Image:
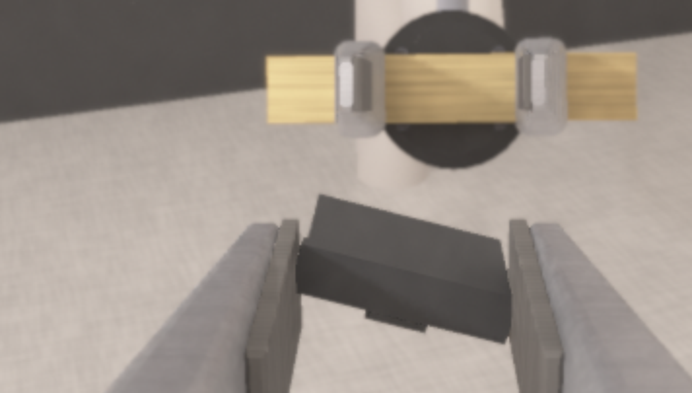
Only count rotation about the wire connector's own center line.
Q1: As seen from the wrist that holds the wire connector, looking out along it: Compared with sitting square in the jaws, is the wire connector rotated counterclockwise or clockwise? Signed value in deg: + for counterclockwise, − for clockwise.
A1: -15
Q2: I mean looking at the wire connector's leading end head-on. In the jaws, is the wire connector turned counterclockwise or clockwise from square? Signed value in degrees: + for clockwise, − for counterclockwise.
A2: -15
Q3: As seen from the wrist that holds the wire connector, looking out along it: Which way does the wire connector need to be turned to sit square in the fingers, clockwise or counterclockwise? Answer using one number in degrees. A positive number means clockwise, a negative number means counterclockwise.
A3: -15
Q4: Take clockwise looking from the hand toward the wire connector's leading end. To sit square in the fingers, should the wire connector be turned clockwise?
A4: No
